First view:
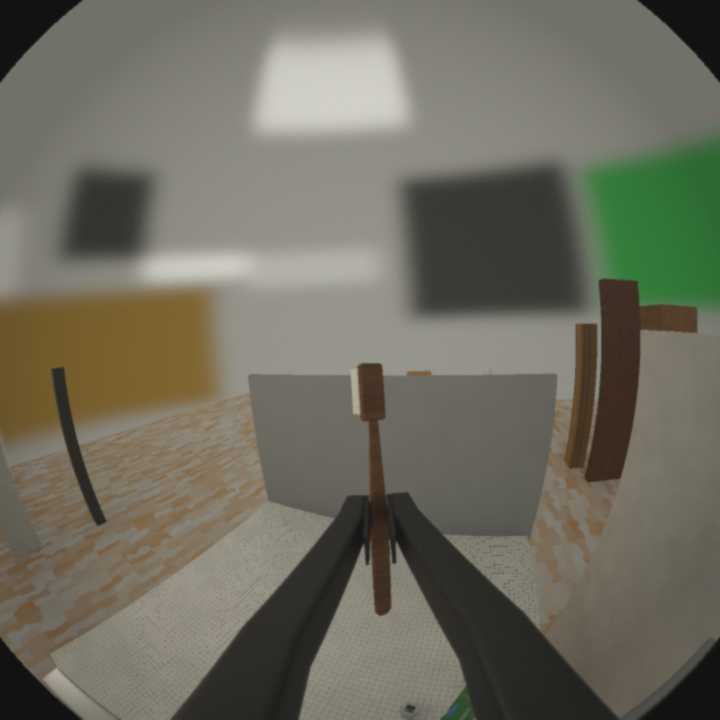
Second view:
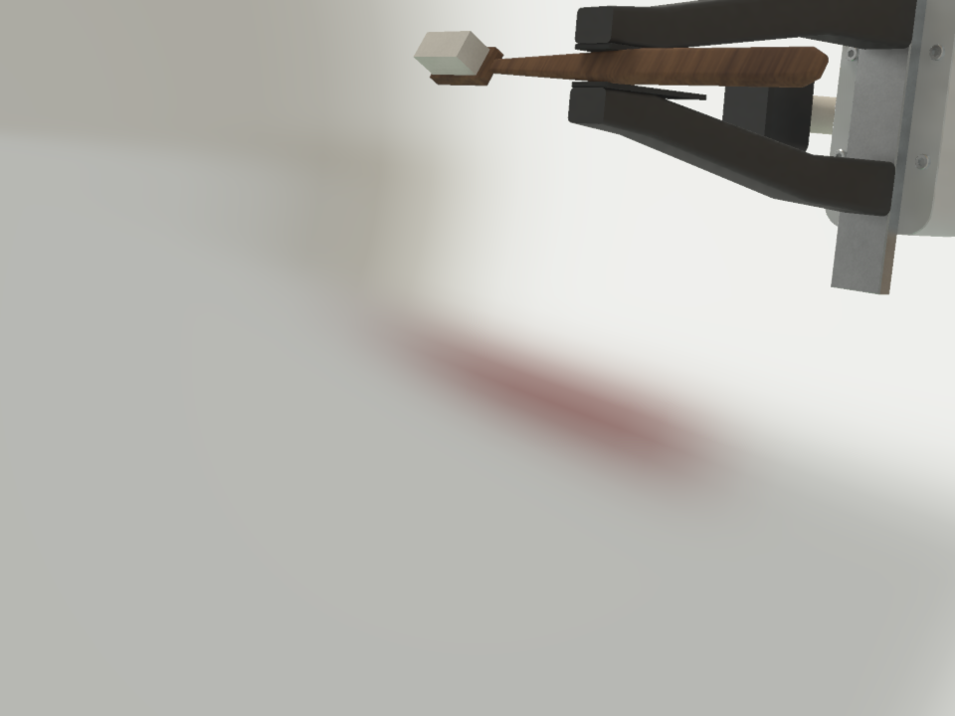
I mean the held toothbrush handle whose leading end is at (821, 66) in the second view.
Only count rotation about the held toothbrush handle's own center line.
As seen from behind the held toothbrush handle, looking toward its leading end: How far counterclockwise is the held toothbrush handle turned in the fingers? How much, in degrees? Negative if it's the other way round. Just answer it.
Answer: +30
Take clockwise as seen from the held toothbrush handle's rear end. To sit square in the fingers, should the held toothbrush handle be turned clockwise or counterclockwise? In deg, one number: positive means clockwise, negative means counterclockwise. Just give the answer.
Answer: +30
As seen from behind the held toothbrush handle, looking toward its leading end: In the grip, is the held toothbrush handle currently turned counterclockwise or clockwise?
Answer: counterclockwise
